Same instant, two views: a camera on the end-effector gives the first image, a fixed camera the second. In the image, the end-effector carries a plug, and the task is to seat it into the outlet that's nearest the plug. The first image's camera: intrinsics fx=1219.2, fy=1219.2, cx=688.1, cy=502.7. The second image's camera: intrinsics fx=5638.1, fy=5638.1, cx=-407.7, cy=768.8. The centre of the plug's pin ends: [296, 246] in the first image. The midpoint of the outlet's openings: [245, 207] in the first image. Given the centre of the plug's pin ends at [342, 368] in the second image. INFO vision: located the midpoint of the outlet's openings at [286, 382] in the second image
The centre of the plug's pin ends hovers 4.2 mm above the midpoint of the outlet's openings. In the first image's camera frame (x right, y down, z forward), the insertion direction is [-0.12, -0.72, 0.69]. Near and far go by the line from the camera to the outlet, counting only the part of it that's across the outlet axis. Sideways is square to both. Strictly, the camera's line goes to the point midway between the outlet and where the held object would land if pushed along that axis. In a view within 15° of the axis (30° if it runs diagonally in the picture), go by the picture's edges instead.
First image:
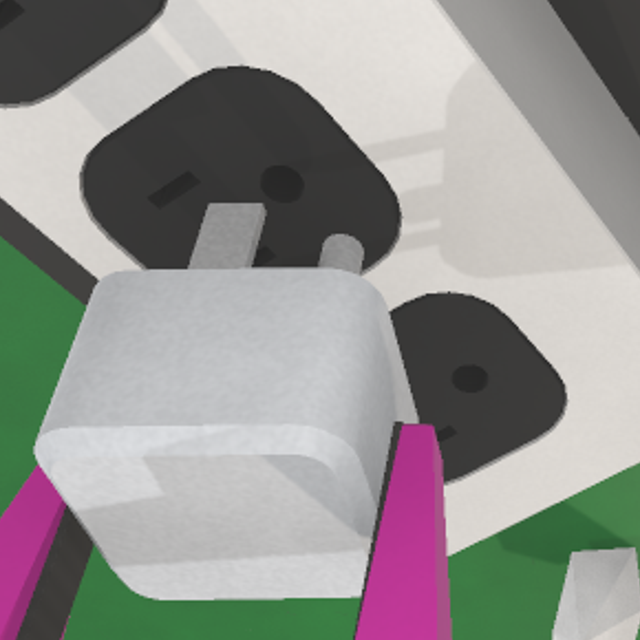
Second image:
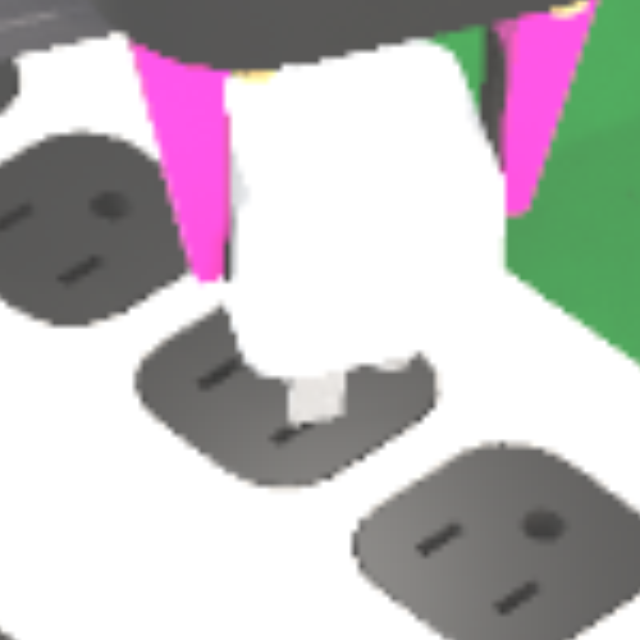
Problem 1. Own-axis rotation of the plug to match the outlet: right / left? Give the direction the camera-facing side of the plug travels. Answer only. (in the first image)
left

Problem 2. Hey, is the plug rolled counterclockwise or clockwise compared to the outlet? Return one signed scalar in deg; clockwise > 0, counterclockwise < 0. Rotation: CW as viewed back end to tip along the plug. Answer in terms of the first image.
29.0

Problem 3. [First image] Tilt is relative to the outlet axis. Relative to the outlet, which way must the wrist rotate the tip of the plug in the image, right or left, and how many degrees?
Left, 2.1 degrees

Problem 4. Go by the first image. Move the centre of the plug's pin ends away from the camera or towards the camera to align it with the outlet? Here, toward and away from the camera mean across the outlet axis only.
towards

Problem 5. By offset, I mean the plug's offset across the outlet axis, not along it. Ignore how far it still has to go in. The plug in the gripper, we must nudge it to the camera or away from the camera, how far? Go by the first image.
To the camera, 0.7 mm.

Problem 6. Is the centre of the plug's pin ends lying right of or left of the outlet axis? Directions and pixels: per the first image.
right

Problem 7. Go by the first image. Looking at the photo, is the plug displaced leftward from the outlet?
No

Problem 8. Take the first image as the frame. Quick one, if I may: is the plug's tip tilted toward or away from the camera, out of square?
Toward
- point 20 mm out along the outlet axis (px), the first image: [221, 307]
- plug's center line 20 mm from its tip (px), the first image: [265, 368]
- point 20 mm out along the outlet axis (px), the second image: [300, 260]
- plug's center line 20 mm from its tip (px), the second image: [347, 264]
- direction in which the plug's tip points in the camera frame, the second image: [0.08, 0.56, 0.82]
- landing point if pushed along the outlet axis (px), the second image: [339, 394]
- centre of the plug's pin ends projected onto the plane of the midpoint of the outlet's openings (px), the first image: [299, 227]

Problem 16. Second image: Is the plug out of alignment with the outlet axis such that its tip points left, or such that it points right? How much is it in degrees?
2.6° right

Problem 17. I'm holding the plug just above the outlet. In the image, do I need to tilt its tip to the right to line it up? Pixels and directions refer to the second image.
No
